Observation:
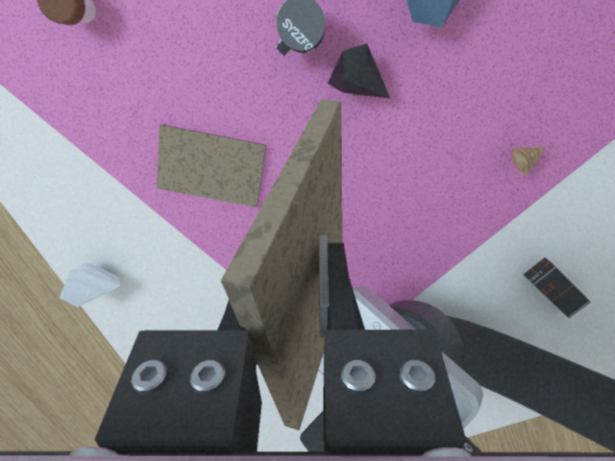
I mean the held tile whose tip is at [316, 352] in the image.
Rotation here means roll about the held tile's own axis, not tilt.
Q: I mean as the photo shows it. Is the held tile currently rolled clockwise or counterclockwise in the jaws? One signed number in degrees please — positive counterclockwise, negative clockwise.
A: -18

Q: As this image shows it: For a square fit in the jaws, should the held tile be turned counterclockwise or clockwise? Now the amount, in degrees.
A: Counterclockwise, 18°

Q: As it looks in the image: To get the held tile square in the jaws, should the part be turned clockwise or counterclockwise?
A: Counterclockwise

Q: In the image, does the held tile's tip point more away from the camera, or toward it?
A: Away
